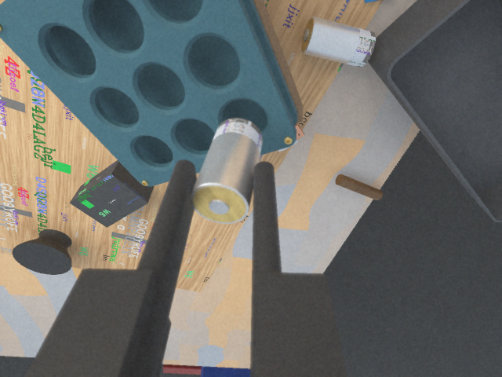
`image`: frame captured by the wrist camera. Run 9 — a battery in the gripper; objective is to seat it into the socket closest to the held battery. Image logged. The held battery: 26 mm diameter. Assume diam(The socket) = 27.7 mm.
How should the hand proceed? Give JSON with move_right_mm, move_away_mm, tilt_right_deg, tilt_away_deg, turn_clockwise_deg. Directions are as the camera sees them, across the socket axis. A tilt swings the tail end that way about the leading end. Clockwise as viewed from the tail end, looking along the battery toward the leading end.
{"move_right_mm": 0.0, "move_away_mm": 0.1, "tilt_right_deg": 0, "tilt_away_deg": 0, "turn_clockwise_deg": 0}
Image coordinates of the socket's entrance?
(244, 122)
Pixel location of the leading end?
(239, 138)
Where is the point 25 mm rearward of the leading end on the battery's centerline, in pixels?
(230, 167)
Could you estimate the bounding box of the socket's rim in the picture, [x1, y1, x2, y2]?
[221, 100, 267, 141]
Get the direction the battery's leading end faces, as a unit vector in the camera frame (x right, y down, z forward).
[0.15, -0.70, 0.69]
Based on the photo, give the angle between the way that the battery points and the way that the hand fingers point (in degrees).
9
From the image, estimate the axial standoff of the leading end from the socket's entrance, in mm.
16.0
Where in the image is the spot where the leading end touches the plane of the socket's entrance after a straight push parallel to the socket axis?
(244, 122)
